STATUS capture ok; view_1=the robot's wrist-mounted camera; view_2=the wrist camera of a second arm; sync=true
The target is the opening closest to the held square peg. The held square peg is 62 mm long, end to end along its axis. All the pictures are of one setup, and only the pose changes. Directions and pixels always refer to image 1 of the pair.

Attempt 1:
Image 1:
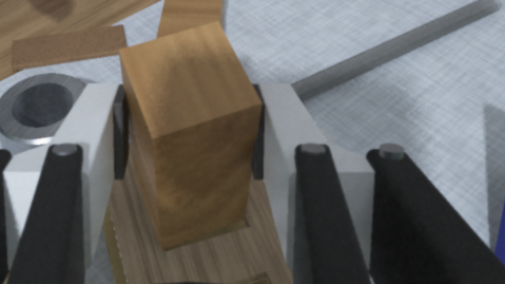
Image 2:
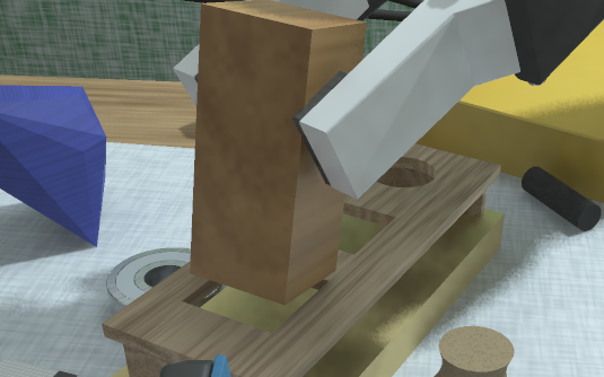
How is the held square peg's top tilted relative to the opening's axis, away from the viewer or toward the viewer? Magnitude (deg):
11° toward

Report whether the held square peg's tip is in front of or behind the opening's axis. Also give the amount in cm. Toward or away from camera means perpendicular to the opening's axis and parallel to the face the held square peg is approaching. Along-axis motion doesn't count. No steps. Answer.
0.14 cm in front

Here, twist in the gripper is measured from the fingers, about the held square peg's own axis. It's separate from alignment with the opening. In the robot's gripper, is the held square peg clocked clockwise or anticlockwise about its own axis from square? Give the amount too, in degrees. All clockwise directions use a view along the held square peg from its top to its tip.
20° anticlockwise

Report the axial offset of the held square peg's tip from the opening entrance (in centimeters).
0.60

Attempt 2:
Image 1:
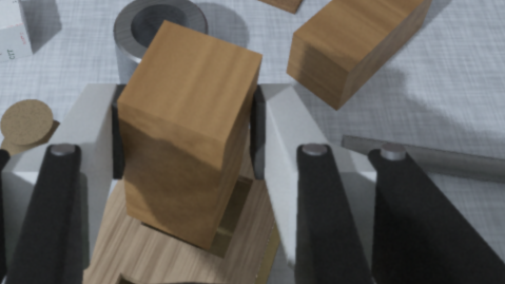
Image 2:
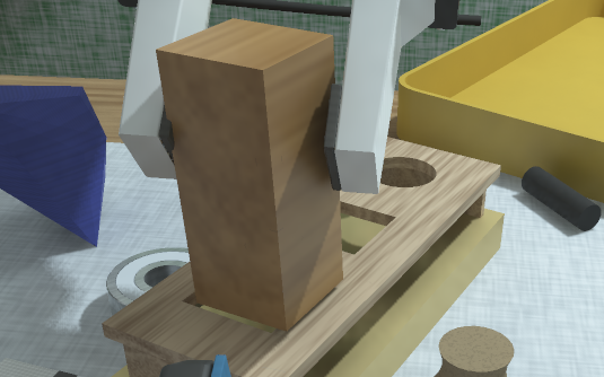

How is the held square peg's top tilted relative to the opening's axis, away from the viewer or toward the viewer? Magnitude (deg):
1° toward

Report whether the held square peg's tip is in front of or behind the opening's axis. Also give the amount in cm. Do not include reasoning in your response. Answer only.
0.18 cm behind

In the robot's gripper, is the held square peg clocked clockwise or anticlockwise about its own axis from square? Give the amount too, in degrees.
23° clockwise

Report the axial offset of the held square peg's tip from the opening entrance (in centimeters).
0.16

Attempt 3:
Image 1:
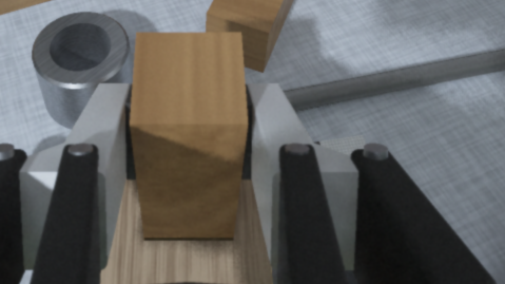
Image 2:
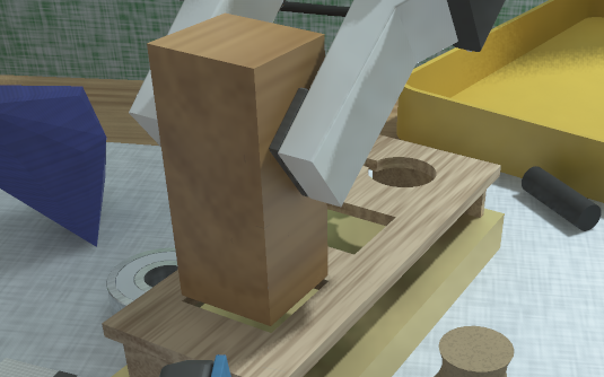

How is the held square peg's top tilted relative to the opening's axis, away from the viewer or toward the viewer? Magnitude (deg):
0°

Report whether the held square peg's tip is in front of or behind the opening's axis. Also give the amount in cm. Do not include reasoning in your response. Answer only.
0.00 cm

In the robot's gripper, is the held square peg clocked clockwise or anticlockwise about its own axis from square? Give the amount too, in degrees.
0°

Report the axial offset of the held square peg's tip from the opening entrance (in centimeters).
0.18

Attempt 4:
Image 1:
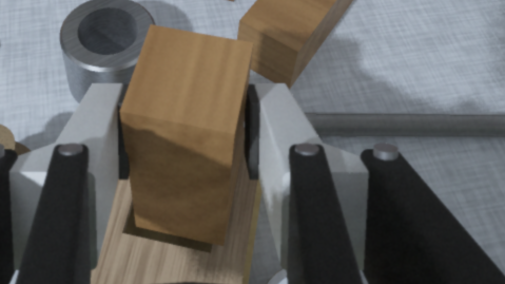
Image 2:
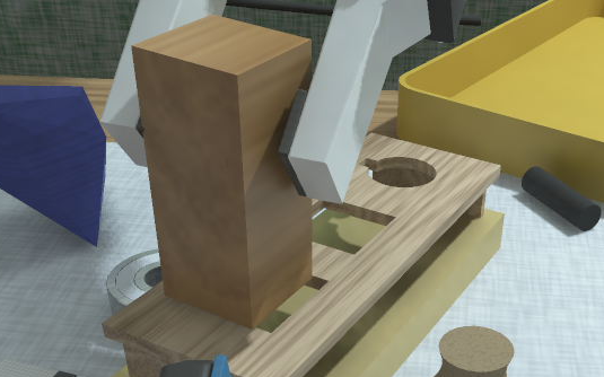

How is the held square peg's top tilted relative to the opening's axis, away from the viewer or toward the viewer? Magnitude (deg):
1° away

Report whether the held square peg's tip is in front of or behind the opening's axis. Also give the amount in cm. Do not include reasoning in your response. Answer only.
0.14 cm behind

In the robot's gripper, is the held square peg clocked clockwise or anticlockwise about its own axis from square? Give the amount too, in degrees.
13° clockwise

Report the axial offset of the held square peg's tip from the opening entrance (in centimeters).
0.14

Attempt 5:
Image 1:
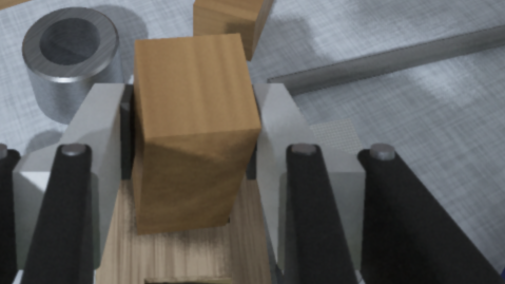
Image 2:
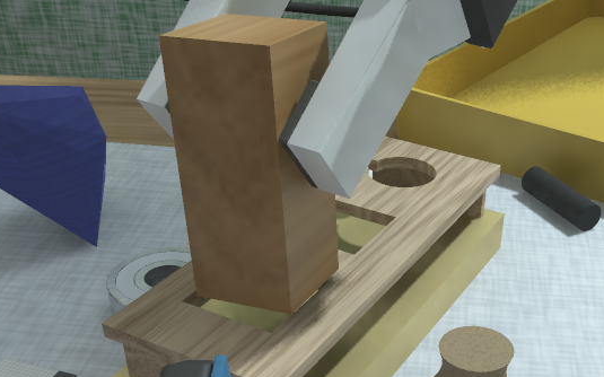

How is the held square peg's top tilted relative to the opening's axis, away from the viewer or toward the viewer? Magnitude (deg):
4° toward

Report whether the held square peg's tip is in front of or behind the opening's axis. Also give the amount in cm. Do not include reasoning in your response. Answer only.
0.25 cm in front

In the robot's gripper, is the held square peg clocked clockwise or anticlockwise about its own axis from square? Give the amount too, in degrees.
8° anticlockwise

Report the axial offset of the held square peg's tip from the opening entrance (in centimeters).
0.22
